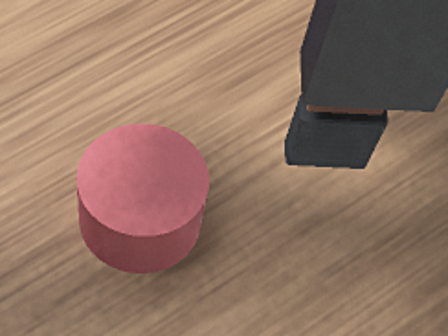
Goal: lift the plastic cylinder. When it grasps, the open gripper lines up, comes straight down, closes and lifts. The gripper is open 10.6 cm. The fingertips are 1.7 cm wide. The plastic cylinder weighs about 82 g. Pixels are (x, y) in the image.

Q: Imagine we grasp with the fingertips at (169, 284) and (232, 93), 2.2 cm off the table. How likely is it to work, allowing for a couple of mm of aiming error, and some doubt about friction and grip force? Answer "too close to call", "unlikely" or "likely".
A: too close to call
